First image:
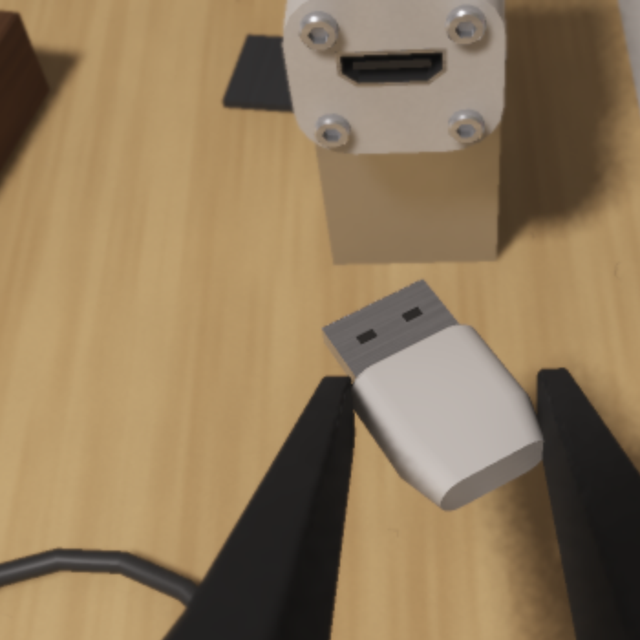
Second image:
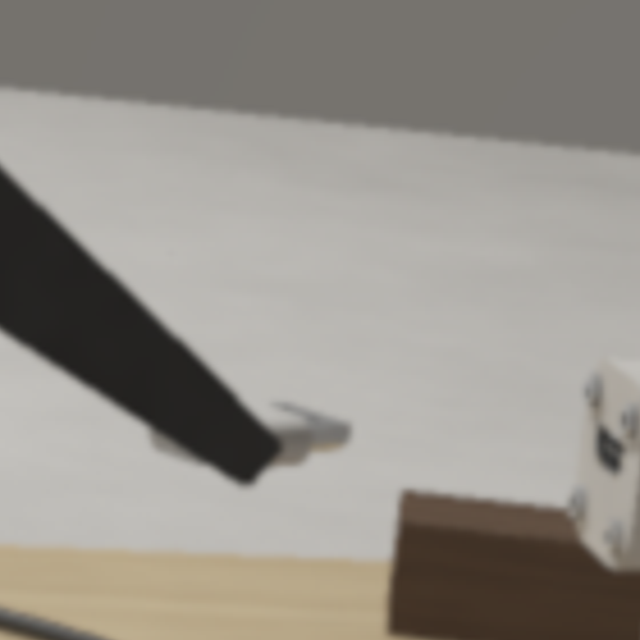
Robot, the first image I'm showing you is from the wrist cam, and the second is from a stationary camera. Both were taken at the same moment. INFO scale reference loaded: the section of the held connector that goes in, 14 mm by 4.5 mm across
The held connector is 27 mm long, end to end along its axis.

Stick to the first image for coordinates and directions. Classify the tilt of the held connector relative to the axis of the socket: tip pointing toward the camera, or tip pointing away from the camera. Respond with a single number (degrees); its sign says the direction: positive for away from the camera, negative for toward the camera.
4
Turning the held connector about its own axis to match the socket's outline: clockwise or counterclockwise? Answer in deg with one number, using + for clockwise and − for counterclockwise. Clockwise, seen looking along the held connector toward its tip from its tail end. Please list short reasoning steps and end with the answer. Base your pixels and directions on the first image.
Across its tip, its midline runs from [322, 338] to [422, 289]
Matched to the socket, that would run from [322, 338] to [422, 289]
So it's rolled about 0°
Answer: 0
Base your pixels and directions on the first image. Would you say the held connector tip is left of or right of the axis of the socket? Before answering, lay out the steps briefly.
Tip at [373, 313], socket at [391, 68]
Gap along the axis ≈ 44.8 mm
Pushed straight in, it lands at [385, 66]
Its miss has a component of 6.3 px left
Scale that way ≈ 7.01 px/mm
Offset = 6.3 / 7.01 = 0.9 mm
Answer: Left
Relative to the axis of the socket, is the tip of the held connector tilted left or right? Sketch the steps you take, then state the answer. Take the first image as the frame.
Tip at [373, 313]
20 mm back along its center line: [460, 430]
If it were straight, that would be at [366, 454]
The difference has a component of 93.4 px right
At about 8.94 px/mm, that's 93.4 / 8.94 = 10.4 mm
Its tail end leans asin(10.4 / 20) = 31° that way, so its tip points left
Answer: Left
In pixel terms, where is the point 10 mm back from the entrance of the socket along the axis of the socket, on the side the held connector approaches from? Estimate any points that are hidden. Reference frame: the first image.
[389, 116]
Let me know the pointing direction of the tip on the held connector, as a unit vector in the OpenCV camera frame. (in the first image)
[-0.48, -0.71, 0.51]
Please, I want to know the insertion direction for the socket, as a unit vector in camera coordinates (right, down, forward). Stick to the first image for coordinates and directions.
[0.05, -0.85, 0.53]
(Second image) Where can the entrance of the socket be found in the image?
[609, 451]
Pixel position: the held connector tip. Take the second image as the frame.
[318, 428]
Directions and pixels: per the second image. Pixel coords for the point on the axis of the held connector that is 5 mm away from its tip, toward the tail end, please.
[294, 429]
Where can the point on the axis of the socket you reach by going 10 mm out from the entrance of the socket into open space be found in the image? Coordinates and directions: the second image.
[545, 447]
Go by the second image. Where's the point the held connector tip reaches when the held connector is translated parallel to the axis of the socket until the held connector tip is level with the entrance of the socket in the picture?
[607, 447]
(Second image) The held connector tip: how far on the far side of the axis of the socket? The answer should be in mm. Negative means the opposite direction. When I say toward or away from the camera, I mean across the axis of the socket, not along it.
0.8
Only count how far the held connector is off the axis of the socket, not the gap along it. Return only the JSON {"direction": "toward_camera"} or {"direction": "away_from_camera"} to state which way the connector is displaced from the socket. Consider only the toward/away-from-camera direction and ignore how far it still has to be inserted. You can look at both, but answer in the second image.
{"direction": "away_from_camera"}
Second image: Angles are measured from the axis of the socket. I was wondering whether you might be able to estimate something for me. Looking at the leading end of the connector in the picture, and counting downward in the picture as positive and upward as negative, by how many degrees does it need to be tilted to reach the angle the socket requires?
+6°
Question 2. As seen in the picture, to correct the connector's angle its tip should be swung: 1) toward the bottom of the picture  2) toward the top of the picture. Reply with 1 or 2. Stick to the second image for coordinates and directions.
1
